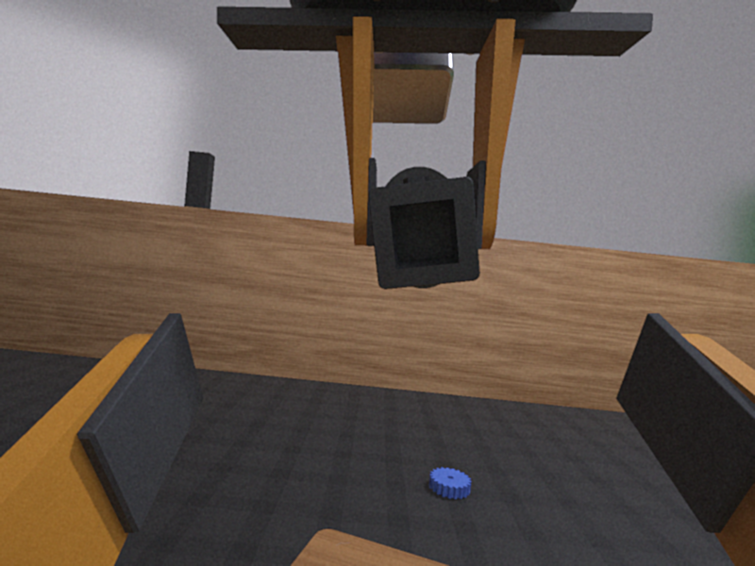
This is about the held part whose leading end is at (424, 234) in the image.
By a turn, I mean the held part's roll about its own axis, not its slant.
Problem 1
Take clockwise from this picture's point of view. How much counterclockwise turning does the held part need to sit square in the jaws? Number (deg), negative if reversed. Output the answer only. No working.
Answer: -8
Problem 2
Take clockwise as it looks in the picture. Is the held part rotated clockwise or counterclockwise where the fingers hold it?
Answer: counterclockwise
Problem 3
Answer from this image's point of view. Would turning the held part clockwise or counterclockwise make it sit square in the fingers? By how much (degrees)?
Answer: 8° clockwise
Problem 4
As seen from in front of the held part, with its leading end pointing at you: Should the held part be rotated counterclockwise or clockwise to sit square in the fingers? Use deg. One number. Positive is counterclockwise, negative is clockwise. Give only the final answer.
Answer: -8
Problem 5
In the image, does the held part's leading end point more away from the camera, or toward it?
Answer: toward
